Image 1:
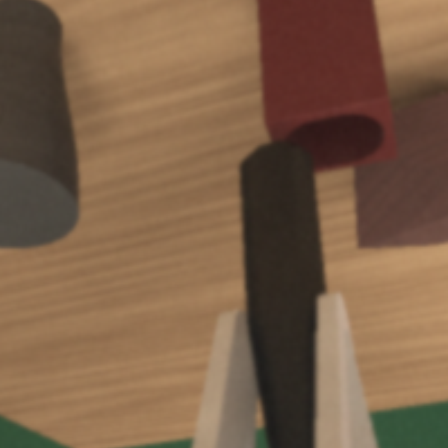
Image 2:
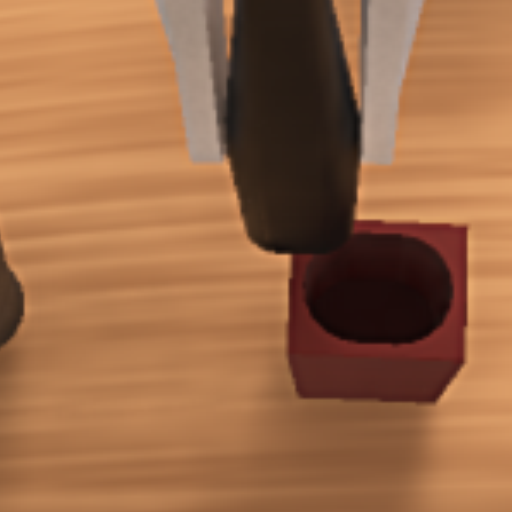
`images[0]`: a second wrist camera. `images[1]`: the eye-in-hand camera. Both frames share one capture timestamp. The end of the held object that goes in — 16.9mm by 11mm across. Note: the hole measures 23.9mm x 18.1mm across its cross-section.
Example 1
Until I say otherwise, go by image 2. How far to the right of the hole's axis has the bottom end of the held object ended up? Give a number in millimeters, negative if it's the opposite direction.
-12.2
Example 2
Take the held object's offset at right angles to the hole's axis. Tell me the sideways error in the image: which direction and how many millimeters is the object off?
Left, 12.2 mm
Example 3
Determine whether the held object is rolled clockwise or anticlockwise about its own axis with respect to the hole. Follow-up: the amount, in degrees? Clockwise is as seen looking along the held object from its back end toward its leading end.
1 deg anticlockwise
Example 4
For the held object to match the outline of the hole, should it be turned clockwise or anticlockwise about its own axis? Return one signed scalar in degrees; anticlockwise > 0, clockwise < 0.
-1
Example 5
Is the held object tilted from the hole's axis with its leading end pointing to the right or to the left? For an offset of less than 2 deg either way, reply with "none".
none
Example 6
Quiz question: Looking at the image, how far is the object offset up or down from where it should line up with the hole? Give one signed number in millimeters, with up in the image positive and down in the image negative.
+8.7 mm
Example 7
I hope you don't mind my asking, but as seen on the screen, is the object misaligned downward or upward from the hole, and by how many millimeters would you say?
Upward, 8.7 mm
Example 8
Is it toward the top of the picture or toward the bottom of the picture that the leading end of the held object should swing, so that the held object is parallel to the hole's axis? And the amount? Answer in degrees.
1 deg up
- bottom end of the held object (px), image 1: (274, 151)
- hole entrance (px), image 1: (333, 142)
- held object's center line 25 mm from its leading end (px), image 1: (282, 244)
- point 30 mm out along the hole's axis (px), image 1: (345, 251)
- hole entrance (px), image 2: (378, 287)
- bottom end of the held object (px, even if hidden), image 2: (299, 226)
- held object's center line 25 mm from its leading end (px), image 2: (296, 177)
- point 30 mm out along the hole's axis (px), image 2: (386, 241)
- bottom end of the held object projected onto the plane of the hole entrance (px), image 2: (300, 235)
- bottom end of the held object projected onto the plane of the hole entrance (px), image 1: (273, 131)
